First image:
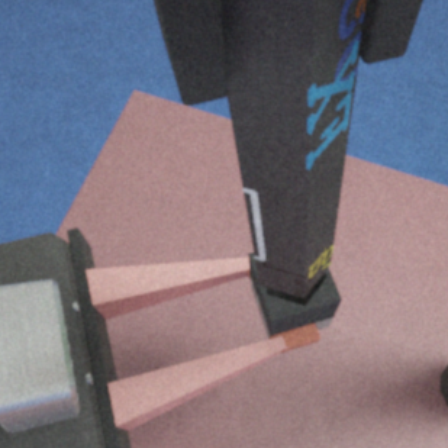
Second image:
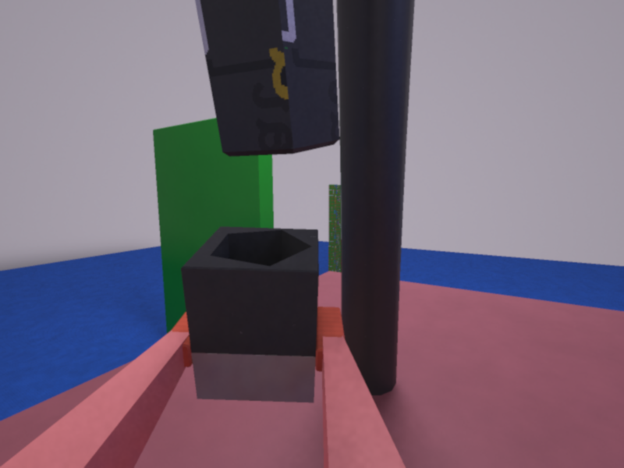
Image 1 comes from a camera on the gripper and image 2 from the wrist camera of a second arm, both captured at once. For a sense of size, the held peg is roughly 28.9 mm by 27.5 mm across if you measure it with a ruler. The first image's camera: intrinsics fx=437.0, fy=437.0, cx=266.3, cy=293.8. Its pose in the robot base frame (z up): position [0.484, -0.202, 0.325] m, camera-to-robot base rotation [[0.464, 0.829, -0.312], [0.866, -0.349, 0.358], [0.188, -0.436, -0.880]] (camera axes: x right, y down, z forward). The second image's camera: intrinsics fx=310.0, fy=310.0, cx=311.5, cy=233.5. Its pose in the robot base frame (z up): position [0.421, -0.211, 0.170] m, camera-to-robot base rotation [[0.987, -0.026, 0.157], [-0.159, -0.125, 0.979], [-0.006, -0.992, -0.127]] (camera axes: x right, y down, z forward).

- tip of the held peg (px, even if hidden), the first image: (291, 265)
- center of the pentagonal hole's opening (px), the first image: (294, 275)
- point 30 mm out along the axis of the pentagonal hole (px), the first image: (298, 245)
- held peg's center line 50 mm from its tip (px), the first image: (289, 179)
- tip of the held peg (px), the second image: (280, 149)
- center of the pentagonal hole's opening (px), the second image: (260, 244)
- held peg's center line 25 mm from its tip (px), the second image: (267, 36)
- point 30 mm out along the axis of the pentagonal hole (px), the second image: (257, 141)
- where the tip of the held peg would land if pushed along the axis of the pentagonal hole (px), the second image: (281, 252)
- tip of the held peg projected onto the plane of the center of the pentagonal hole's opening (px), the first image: (288, 292)
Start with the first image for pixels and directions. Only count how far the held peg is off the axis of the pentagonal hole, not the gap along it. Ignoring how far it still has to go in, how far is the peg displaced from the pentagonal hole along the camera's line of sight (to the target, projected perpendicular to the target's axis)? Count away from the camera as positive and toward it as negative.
-8 mm
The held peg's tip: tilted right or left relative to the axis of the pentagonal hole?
right
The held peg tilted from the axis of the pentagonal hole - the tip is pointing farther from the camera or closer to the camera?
closer
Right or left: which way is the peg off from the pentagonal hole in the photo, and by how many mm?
Left, 2 mm
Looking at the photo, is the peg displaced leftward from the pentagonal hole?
Yes
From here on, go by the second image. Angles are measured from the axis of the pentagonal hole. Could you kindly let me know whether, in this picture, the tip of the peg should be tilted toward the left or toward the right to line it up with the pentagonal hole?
The tip should be tilted toward the left.
